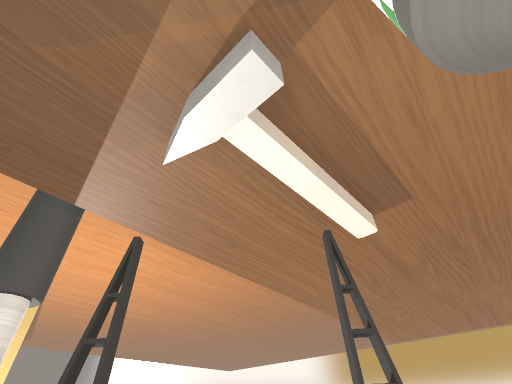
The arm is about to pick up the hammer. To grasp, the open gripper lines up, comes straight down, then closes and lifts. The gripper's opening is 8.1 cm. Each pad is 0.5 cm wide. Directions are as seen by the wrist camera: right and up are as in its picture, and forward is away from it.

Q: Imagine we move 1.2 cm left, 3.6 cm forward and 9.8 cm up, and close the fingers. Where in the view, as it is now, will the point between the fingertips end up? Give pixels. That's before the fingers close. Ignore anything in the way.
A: (217, 56)

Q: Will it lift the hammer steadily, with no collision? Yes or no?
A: No
